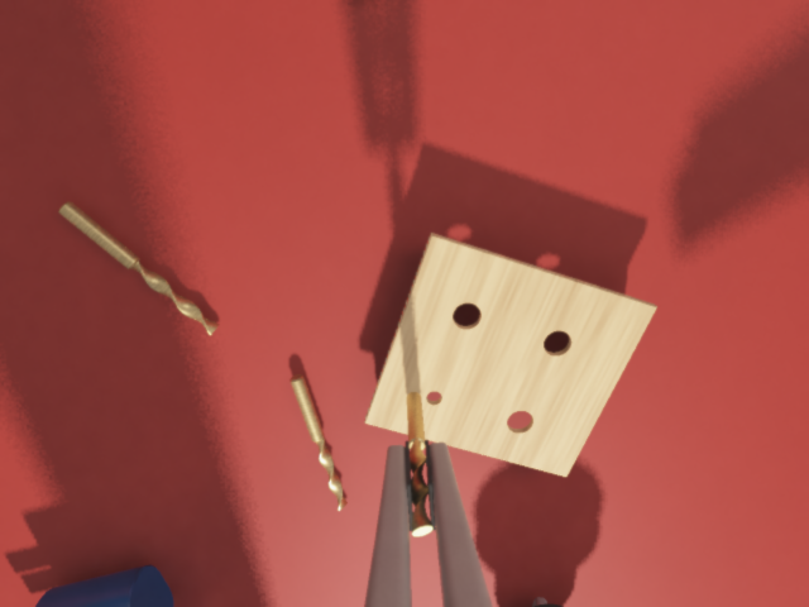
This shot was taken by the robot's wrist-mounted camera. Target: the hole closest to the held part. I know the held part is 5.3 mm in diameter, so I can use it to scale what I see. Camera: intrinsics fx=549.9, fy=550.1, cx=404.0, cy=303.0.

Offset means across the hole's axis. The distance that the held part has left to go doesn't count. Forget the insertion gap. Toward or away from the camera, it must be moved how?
Away from the camera

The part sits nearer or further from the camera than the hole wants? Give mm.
Nearer, 1.4 mm.

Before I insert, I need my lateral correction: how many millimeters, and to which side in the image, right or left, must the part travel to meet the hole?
7.1 mm, right

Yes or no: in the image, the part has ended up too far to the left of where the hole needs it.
Yes

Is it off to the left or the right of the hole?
left
